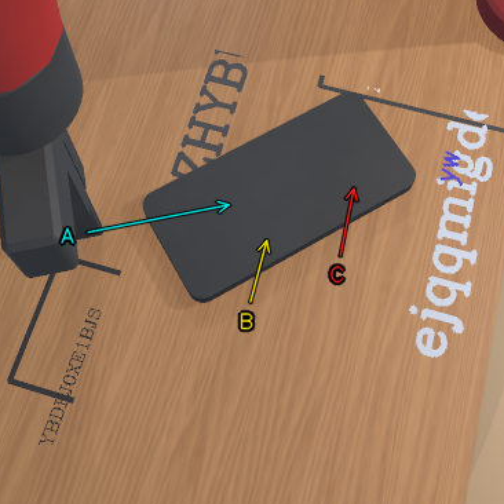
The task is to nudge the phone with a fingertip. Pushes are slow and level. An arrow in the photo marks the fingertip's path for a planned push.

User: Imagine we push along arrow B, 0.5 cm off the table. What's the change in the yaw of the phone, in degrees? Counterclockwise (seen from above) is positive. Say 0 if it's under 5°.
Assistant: -11
